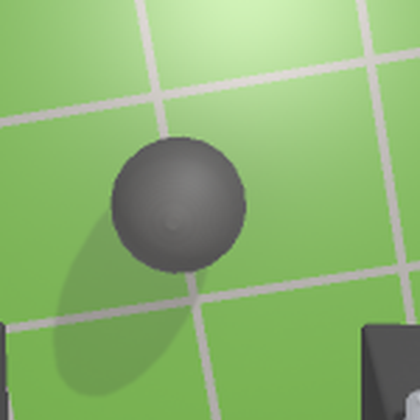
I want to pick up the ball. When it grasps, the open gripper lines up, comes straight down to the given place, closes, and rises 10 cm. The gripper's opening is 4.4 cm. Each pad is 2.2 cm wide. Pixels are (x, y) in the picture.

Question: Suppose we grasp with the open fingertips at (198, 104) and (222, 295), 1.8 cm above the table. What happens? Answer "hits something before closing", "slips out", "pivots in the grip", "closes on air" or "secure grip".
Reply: secure grip
